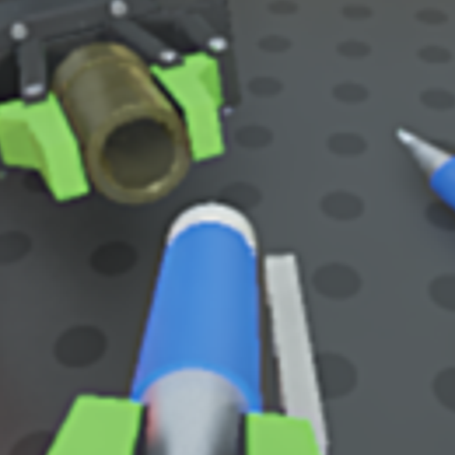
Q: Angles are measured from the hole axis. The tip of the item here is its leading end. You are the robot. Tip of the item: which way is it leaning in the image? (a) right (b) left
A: a
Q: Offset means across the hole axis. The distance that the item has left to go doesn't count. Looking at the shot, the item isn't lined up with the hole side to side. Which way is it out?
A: Right
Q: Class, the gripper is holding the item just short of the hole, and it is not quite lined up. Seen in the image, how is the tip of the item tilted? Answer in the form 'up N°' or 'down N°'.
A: down 10°
